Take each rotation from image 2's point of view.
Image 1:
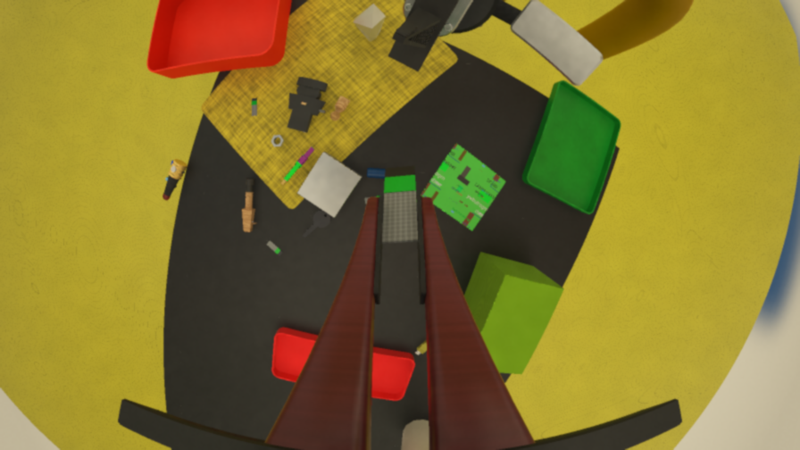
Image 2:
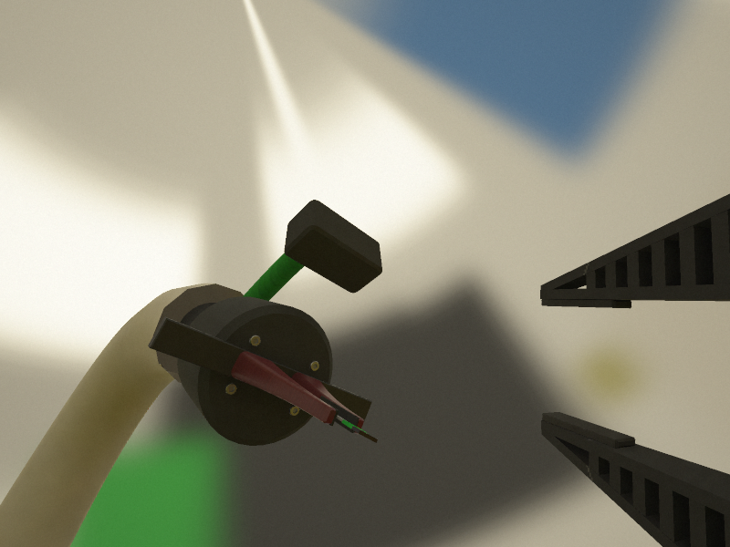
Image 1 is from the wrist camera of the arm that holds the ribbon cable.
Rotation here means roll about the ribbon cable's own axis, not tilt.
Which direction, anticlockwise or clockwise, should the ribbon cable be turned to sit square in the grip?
anticlockwise
